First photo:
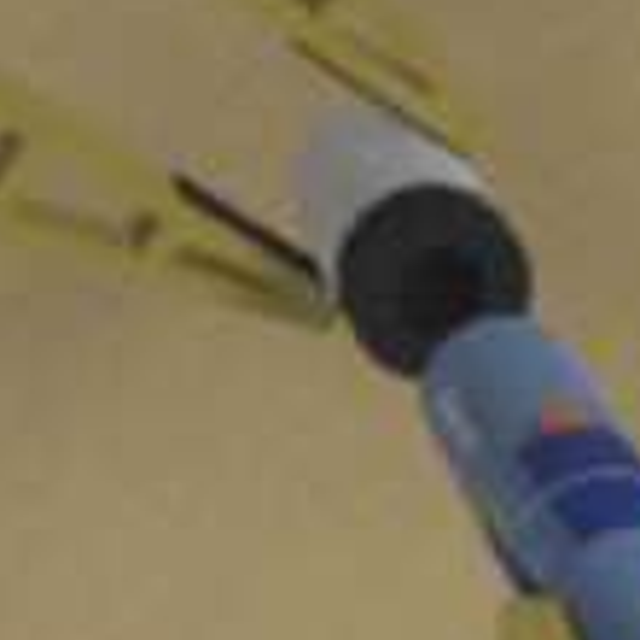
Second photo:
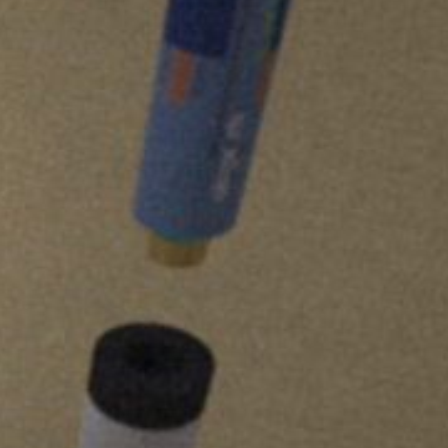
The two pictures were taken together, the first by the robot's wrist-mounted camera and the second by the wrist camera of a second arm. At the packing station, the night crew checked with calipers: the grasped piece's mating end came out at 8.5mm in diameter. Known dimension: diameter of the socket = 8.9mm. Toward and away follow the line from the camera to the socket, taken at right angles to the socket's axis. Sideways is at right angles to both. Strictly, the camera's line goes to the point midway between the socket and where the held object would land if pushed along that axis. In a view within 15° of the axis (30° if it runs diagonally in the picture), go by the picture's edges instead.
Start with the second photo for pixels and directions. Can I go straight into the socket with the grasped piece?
Yes. It's lined up and straight, so guide it straight in.
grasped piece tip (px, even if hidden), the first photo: (481, 364)
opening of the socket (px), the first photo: (439, 295)
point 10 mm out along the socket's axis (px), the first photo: (463, 333)
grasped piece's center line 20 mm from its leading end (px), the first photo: (539, 458)
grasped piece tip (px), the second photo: (175, 252)
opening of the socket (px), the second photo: (153, 356)
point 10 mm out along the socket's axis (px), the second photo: (165, 300)
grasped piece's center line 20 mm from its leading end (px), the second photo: (205, 110)
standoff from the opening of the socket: 17.7 mm
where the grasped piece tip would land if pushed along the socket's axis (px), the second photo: (154, 357)
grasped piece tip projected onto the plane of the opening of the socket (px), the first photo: (438, 294)
